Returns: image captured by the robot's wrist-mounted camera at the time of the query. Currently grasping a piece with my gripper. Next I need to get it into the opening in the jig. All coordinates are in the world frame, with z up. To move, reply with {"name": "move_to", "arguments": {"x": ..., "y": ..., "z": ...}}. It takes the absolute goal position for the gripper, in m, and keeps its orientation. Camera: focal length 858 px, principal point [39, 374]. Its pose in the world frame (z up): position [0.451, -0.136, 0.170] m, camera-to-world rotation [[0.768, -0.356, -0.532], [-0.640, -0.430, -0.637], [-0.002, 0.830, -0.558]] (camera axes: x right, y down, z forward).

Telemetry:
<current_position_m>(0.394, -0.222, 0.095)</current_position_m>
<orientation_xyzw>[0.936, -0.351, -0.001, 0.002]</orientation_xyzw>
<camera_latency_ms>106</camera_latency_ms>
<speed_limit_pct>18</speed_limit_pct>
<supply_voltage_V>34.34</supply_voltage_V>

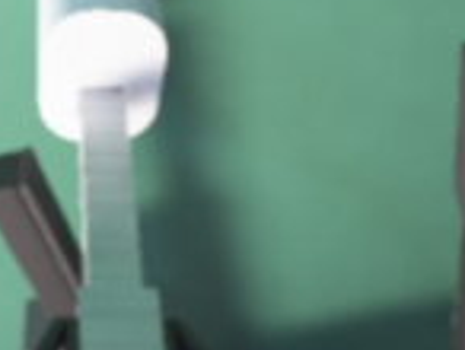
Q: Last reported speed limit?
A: 18%
